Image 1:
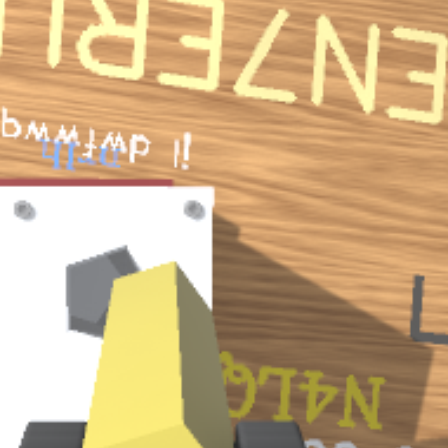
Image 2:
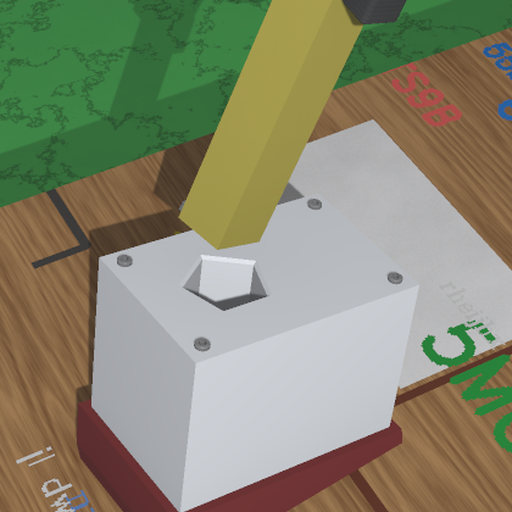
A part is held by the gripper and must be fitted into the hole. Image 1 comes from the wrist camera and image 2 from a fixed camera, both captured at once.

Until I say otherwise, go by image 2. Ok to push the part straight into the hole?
Not yet. Tilt the part's back end 14.0 degrees to the left and 4.5 degrees away from the viewer, pivoting on its leading end. Shift the part 3.9 mm to the right and 8.1 mm toward the viewer. Then guide it straight in.
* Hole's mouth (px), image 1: (112, 298)
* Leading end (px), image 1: (158, 310)
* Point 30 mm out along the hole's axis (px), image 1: (133, 310)
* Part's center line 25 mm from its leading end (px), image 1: (157, 338)
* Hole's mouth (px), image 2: (226, 281)
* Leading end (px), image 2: (220, 221)
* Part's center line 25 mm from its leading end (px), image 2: (247, 159)
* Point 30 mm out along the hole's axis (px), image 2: (235, 199)
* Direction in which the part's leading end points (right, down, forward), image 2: [-0.41, 0.68, 0.60]
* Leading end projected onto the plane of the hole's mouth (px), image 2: (215, 263)
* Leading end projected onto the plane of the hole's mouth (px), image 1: (145, 304)

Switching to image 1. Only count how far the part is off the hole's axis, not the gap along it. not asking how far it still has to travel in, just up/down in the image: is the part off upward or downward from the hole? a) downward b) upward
a

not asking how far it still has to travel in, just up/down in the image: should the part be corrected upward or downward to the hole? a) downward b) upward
b
